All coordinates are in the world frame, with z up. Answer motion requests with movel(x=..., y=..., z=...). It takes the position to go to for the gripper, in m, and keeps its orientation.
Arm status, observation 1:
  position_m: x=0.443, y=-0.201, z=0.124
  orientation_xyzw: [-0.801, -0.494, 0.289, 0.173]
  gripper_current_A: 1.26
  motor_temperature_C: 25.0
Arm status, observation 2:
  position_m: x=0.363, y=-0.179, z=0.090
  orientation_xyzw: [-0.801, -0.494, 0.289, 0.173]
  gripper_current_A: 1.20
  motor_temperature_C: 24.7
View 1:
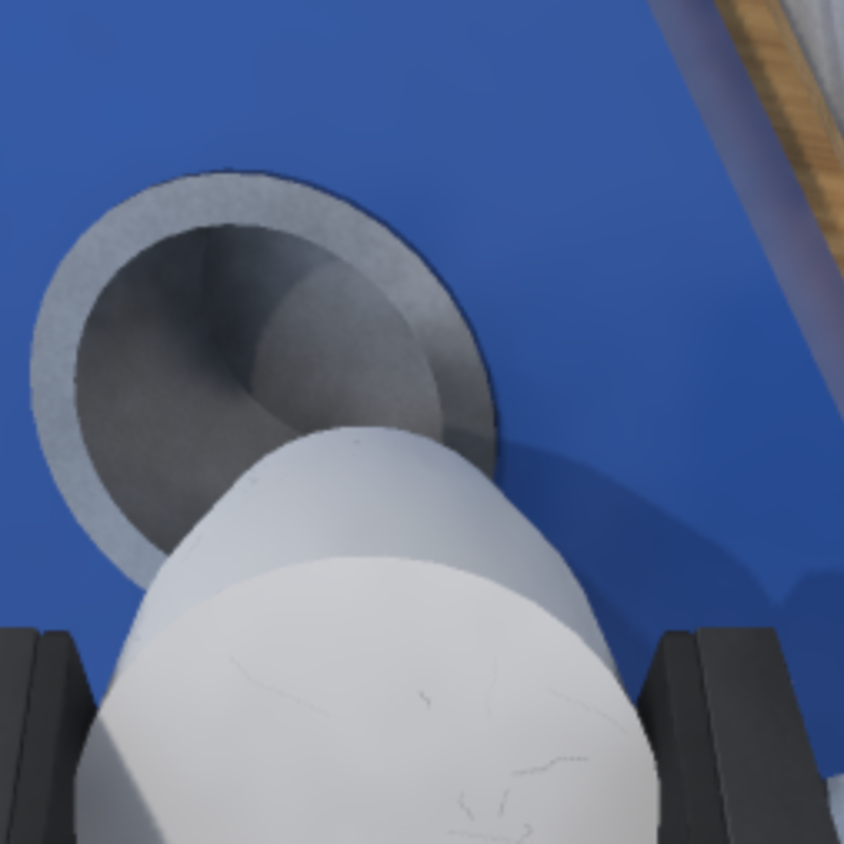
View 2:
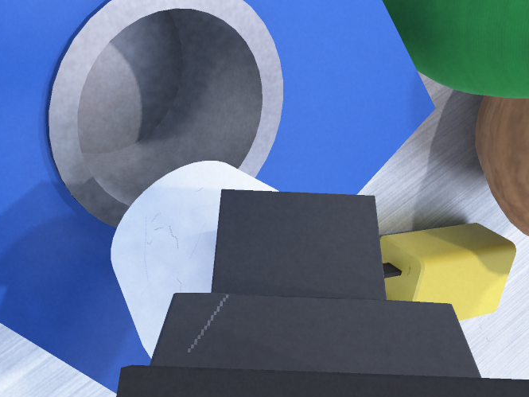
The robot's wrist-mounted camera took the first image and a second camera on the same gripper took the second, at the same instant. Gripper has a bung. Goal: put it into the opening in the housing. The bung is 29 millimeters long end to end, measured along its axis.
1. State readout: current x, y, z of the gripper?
x=0.363, y=-0.179, z=0.090

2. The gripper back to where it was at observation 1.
movel(x=0.443, y=-0.201, z=0.124)

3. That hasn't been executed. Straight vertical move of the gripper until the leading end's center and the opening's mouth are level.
movel(x=0.363, y=-0.179, z=0.080)

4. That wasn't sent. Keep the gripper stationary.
movel(x=0.363, y=-0.179, z=0.090)
